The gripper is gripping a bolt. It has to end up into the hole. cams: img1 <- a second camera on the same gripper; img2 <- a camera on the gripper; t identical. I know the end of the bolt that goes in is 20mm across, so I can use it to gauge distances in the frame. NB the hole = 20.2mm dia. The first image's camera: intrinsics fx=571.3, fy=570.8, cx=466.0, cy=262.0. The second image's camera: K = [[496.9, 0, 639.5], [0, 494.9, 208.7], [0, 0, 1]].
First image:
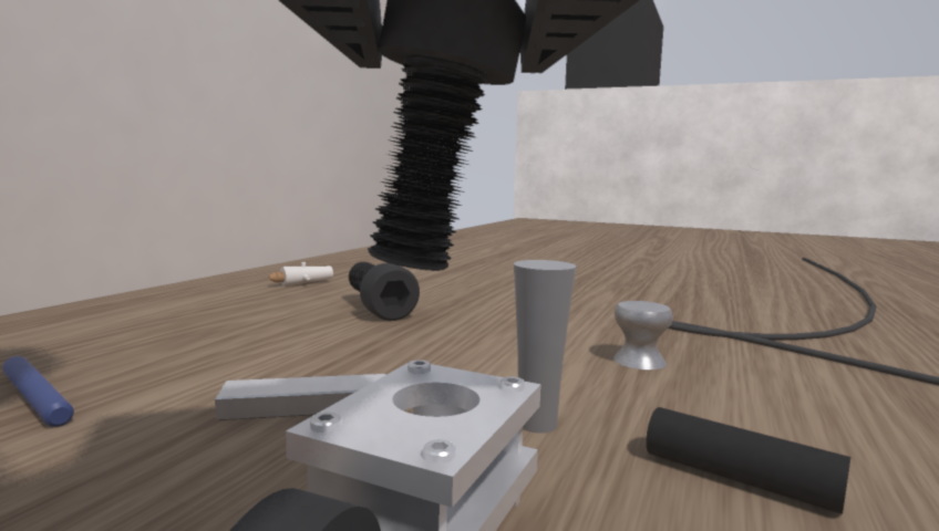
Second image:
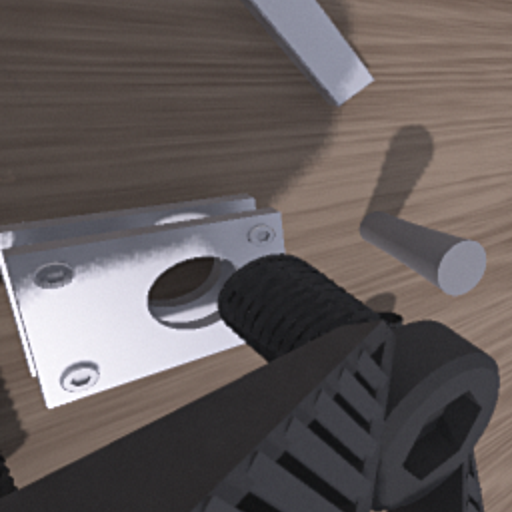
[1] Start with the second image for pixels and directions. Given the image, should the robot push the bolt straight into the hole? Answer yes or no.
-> No. Swing the bolt's back end 3° left and 10° up in the image, pivoting on its leading end. Move the bolt 0.0061 m left and 0.0094 m down in the image. Then slide it straight in.

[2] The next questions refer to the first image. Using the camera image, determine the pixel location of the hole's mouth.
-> (436, 398)

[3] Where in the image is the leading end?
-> (408, 260)

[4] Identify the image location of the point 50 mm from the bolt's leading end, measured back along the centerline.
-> (450, 44)

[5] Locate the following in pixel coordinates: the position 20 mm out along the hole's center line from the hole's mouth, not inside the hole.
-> (437, 313)

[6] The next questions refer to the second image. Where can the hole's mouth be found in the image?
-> (199, 293)

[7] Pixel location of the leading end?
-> (266, 290)

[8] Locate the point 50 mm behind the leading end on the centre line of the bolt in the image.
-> (408, 405)

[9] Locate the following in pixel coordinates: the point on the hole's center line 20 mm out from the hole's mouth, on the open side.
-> (230, 320)

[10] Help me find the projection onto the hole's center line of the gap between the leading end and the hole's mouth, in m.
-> 0.0306 m

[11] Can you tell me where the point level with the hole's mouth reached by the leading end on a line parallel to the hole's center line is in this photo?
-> (214, 252)

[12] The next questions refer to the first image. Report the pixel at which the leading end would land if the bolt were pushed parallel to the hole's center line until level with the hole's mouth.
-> (407, 384)

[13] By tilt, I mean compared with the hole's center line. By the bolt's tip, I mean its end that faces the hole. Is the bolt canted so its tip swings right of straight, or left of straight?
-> Left

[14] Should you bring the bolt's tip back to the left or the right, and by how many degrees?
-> The right, 10°
